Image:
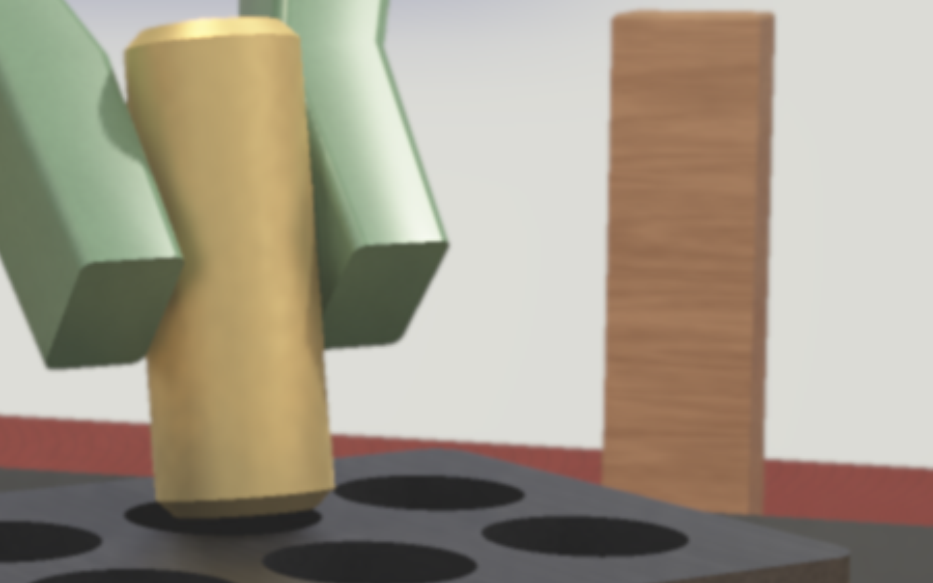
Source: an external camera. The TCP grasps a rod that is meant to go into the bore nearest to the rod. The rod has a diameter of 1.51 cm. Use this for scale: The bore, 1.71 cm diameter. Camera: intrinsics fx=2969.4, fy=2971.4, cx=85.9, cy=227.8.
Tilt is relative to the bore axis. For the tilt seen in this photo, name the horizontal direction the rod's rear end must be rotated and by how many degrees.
Right, 5°
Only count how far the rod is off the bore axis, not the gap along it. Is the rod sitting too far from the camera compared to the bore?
No
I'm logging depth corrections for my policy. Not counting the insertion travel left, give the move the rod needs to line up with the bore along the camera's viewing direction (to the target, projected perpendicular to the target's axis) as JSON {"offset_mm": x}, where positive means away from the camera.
{"offset_mm": 3.4}
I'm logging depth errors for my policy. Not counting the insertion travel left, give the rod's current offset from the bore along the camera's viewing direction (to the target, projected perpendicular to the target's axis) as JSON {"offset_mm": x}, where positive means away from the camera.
{"offset_mm": -3.4}
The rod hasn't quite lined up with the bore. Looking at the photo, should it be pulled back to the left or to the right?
It should be pulled back to the left.
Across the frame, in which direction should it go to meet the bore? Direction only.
left
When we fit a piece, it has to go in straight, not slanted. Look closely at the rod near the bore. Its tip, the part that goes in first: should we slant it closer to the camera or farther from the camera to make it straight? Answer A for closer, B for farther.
B
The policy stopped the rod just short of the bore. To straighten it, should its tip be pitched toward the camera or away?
Its tip should be pitched away from the camera.
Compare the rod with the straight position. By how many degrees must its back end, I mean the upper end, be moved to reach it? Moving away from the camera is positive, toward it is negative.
-8°
